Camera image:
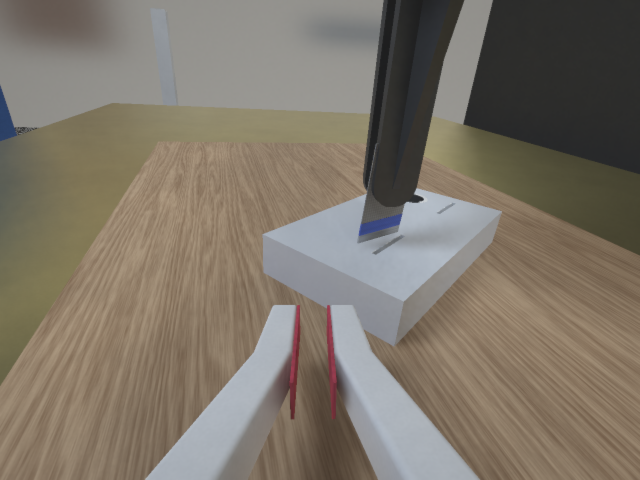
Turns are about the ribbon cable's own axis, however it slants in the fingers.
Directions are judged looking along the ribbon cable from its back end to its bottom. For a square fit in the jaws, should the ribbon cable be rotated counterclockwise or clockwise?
Clockwise
